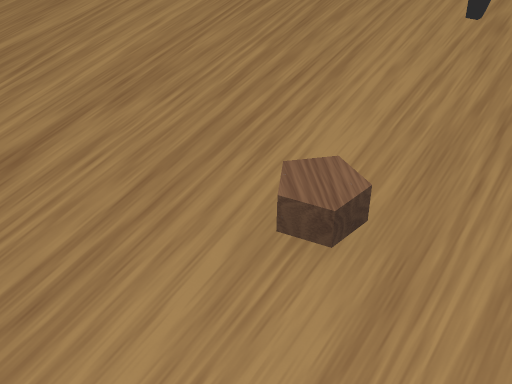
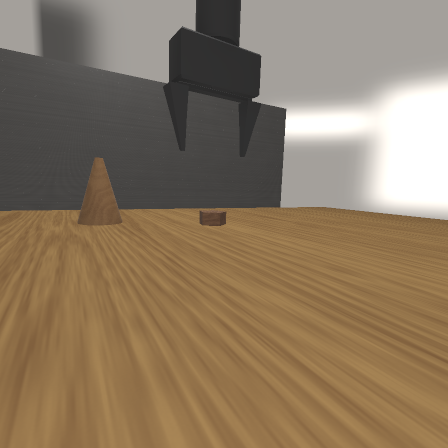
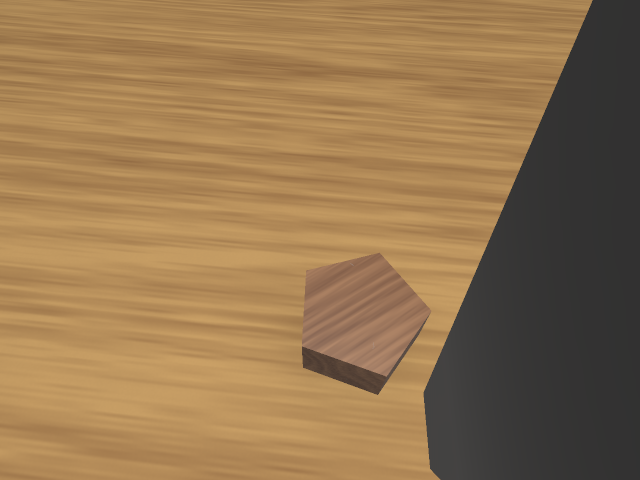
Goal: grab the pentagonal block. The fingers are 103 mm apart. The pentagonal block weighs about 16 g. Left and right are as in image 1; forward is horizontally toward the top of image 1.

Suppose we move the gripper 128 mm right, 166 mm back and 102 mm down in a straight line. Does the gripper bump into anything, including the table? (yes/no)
yes
